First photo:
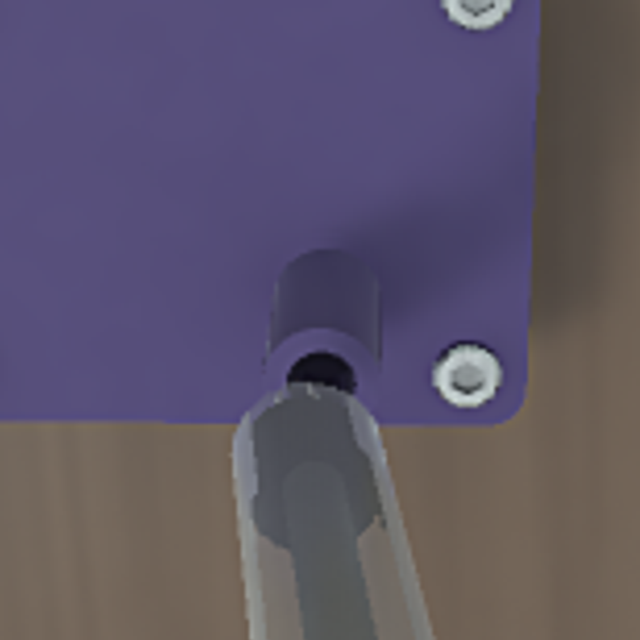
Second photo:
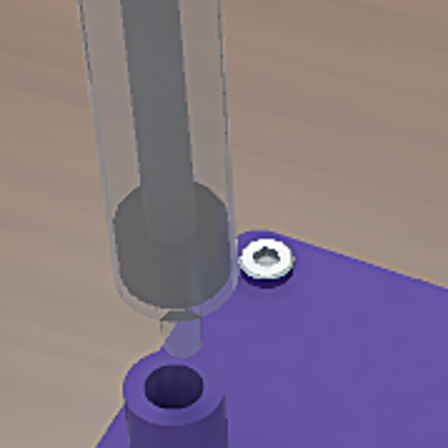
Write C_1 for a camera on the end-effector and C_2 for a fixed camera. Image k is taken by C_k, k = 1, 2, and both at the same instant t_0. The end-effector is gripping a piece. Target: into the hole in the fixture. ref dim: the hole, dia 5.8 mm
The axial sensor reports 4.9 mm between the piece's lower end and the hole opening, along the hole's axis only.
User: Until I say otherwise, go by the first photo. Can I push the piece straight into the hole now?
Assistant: Not yet. Tilt the piece's tail end 6 deg left and 3 deg farther from the camera, pivoting on its tip. Shift the piece 0.002 m right. Then slide it straight in.
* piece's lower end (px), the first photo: (297,402)
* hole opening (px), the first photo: (321,383)
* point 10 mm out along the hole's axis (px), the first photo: (317,432)
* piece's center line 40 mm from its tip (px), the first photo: (336,613)
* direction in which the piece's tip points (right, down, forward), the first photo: [-0.10, -0.35, 0.93]
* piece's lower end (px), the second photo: (182,342)
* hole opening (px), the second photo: (173,386)
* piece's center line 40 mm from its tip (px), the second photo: (155,64)
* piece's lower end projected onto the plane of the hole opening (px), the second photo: (185,375)
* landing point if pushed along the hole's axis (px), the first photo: (299,379)
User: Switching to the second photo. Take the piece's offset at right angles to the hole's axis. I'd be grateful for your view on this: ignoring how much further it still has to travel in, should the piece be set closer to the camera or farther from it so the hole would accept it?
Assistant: closer
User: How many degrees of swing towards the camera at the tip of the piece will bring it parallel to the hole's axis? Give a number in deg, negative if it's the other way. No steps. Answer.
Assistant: 6
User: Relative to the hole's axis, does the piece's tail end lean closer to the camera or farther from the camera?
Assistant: closer
